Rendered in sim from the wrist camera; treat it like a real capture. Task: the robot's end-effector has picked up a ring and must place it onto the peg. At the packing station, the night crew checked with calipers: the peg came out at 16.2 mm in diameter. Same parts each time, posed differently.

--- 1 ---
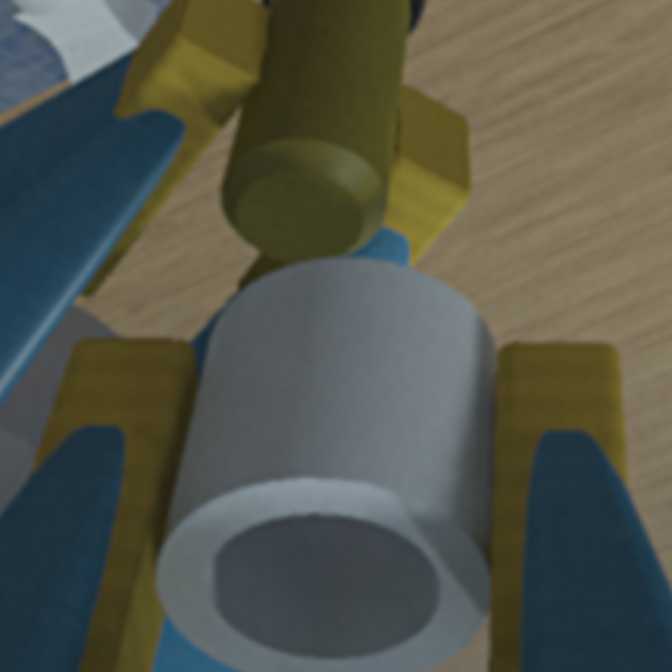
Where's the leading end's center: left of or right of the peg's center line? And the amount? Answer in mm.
Right, 6.9 mm
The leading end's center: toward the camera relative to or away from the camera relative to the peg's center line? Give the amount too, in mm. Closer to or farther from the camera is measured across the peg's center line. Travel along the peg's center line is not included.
Away, 0.2 mm
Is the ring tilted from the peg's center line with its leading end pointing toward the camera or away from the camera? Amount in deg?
0 degrees
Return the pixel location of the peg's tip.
x=300, y=218
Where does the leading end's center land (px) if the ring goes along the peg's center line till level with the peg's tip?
x=371, y=229

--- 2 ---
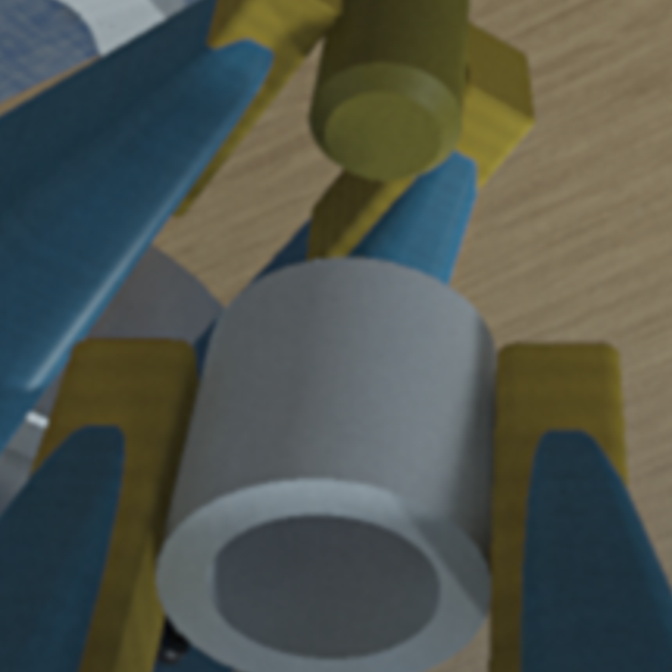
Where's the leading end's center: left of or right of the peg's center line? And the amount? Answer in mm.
0.0 mm
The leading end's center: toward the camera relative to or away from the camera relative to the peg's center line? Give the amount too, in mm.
0.0 mm
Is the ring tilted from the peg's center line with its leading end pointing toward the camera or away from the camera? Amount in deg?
0 degrees
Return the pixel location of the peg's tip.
x=383, y=137
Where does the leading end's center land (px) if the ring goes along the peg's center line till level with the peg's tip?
x=383, y=137

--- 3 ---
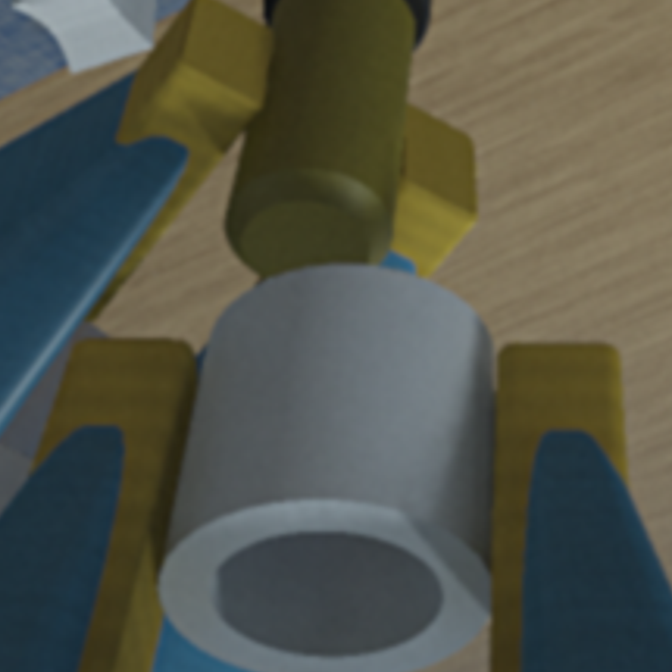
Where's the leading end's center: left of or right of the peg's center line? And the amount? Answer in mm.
Right, 5.6 mm
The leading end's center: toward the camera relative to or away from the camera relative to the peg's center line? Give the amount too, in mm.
Toward, 1.0 mm
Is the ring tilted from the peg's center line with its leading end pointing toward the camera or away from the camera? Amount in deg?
Toward, 3 degrees
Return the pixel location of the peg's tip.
x=305, y=248
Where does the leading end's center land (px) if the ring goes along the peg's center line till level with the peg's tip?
x=366, y=247

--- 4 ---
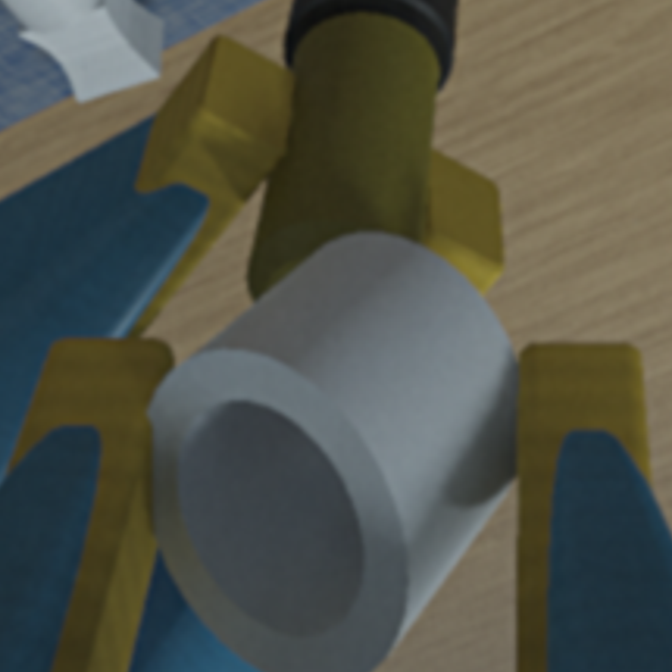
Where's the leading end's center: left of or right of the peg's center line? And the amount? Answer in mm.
Right, 7.1 mm
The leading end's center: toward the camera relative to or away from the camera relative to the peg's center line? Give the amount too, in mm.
Toward, 1.2 mm
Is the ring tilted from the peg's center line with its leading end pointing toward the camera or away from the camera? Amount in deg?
Away, 16 degrees
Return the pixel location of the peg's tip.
x=330, y=302
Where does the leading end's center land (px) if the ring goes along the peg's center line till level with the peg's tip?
x=409, y=300
